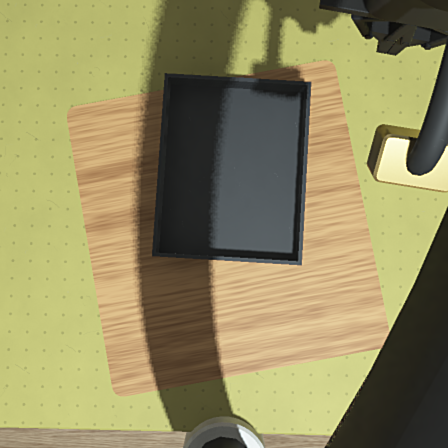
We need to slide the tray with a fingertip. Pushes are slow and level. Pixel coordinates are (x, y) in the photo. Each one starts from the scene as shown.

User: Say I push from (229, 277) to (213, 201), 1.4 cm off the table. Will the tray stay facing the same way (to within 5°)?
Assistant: No.

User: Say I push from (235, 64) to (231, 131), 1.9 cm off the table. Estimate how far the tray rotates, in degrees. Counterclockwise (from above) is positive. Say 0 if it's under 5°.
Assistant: 0

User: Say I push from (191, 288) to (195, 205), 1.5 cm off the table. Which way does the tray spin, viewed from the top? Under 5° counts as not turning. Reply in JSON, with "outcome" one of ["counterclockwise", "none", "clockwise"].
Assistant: {"outcome": "clockwise"}

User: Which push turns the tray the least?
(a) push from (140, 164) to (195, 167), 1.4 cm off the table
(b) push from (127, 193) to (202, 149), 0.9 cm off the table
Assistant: (a)

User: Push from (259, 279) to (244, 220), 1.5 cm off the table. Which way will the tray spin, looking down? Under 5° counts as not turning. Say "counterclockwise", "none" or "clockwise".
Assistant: none

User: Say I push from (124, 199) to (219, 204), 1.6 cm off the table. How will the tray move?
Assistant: It slides, and turns counterclockwise by about 25° (seen from above).

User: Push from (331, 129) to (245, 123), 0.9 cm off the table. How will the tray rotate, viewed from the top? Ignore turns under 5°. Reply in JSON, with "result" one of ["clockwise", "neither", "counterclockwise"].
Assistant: {"result": "counterclockwise"}

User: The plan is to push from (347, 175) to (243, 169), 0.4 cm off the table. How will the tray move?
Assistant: It slides along with almost no turn.

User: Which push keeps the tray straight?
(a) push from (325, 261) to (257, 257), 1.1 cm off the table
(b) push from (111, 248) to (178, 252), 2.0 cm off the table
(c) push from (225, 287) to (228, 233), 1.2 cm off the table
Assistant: (c)
